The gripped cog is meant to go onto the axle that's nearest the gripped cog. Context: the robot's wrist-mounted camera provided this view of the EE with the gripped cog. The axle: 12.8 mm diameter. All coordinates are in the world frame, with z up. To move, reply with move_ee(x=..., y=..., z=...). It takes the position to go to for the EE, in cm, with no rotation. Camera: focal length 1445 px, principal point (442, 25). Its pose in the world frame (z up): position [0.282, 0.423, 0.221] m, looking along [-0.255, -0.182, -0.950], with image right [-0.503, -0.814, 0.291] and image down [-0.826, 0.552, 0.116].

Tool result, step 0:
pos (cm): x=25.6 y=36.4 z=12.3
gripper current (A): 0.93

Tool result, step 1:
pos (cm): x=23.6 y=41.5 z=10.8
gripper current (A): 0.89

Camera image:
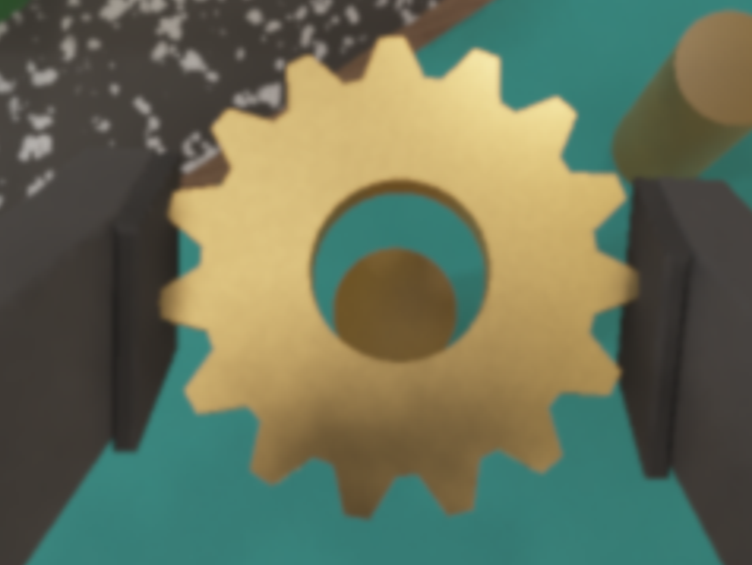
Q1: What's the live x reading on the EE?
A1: 23.6

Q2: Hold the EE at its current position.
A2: move_ee(x=23.6, y=41.5, z=10.8)
